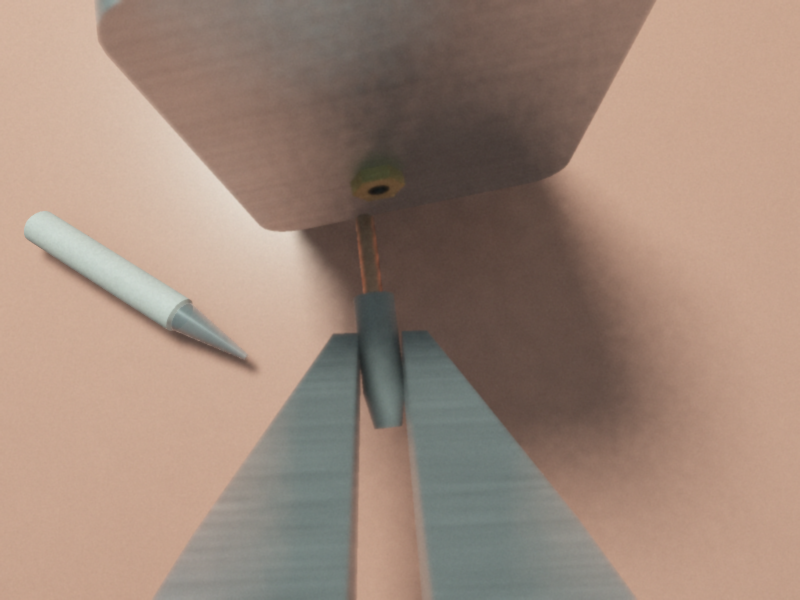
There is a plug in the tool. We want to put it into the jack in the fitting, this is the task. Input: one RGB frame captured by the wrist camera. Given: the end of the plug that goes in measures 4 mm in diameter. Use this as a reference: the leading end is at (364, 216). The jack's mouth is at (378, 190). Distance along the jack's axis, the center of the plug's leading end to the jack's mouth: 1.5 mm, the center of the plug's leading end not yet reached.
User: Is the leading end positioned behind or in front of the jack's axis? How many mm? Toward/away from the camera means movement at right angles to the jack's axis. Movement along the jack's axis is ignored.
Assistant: Behind, 8.7 mm
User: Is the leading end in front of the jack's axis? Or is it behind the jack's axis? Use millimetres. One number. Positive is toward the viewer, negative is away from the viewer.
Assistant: -8.7
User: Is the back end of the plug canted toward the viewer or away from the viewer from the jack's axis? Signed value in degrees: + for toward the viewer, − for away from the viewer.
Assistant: 0.6
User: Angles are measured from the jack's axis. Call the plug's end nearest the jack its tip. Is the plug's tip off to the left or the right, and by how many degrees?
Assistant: The right, 4.0°
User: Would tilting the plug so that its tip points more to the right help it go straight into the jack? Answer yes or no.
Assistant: no
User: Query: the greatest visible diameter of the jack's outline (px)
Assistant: 22 px
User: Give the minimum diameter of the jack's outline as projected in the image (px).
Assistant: 9 px
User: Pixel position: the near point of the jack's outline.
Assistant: (377, 185)
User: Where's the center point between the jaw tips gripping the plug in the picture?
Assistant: (380, 351)
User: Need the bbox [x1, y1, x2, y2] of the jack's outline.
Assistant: [367, 184, 389, 194]
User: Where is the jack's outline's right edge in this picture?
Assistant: (389, 187)
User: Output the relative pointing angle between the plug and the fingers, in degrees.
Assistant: 50.3 degrees
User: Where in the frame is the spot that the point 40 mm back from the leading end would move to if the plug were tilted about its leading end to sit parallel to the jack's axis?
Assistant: (399, 401)
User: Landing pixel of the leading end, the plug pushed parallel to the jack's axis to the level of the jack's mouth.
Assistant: (363, 209)
